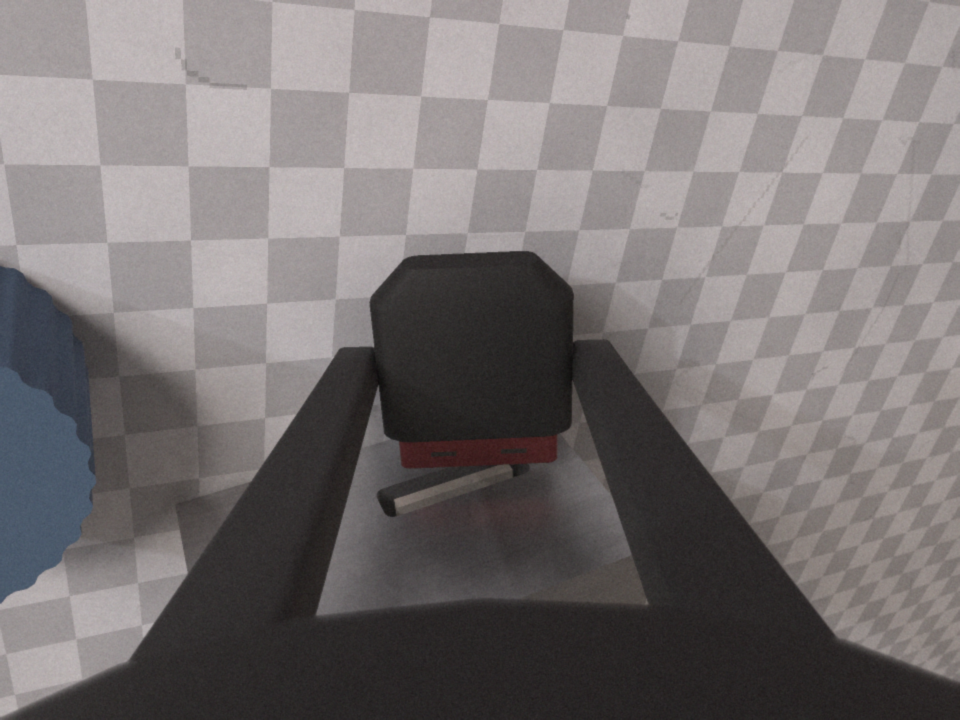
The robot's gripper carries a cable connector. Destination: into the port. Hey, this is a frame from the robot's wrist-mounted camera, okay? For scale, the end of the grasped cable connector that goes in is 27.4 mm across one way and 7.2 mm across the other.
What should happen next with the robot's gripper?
Tilt the cable connector's rear end 7 deg toward the viewer, pivoting on its leading end. Roll it 23 deg anticlockwise, as seen from its rear end. Move the cable connector 4.6 mm to the left and 2.1 mm toward the viewer. Then guide it straight in.

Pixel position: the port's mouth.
[454, 480]

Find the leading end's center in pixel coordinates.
[479, 454]

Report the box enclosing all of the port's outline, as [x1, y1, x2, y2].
[376, 448, 529, 516]

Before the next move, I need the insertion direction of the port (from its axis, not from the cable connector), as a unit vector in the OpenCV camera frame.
[0.03, 0.82, 0.57]

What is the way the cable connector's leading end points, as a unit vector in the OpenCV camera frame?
[0.04, 0.89, 0.46]

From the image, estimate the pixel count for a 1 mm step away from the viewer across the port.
3.9

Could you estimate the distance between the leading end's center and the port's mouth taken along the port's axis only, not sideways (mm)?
4.0 mm

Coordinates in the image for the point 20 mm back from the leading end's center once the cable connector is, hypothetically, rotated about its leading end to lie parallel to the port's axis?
[475, 362]

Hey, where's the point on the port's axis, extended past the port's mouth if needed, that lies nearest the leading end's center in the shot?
[453, 464]
